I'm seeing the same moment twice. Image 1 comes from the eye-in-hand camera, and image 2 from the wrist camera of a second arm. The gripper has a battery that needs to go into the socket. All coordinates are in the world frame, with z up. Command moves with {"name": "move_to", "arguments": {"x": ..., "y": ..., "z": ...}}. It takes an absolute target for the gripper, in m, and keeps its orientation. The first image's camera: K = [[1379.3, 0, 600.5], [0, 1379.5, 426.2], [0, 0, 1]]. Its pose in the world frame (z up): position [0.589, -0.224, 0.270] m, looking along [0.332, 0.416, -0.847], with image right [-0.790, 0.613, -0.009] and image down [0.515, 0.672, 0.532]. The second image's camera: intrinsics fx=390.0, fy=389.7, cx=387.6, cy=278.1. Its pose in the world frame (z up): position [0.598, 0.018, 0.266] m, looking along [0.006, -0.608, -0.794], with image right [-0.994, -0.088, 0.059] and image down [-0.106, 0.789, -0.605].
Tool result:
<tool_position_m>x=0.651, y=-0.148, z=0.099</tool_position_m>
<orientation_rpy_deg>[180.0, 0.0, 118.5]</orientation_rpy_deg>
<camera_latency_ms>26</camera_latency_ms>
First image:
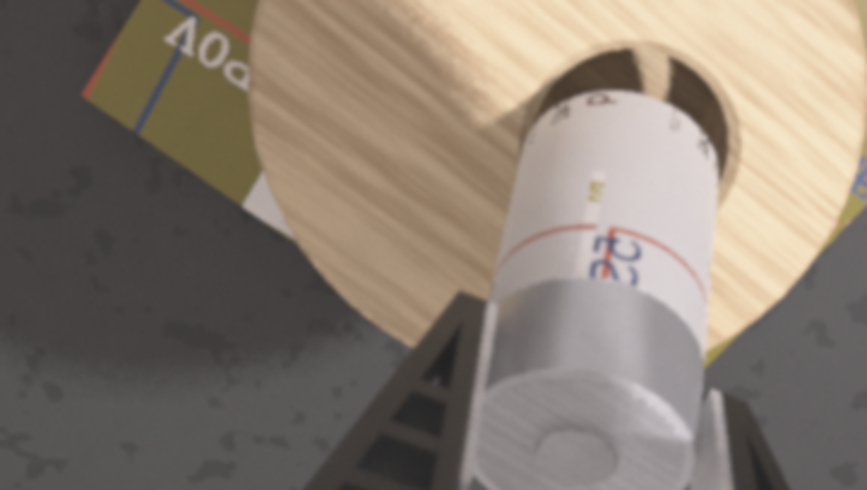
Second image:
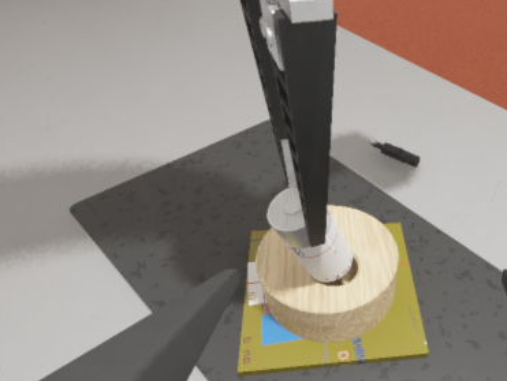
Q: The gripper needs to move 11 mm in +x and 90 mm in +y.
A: {"name": "move_to", "arguments": {"x": 0.662, "y": -0.058, "z": 0.099}}
